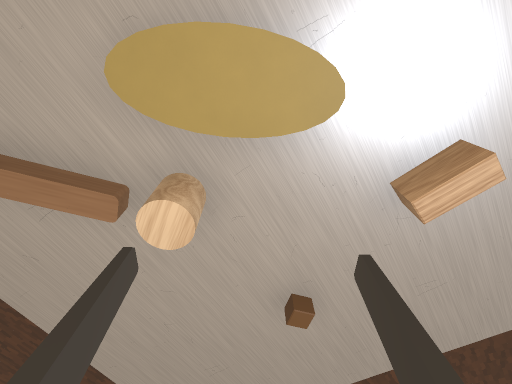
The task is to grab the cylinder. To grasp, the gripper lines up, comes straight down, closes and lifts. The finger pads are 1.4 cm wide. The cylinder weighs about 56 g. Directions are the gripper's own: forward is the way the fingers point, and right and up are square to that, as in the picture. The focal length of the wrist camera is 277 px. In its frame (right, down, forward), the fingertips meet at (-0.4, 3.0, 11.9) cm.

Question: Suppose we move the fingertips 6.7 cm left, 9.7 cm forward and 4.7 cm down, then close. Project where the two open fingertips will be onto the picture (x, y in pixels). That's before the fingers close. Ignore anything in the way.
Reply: (107, 224) and (224, 227)

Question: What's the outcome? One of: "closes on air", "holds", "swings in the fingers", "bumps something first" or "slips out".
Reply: holds

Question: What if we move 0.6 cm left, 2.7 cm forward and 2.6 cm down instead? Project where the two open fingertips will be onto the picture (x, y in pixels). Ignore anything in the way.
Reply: (150, 262) and (320, 267)

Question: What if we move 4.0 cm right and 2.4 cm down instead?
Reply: (230, 301) and (429, 306)

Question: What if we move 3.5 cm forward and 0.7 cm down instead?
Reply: (162, 227) and (333, 232)
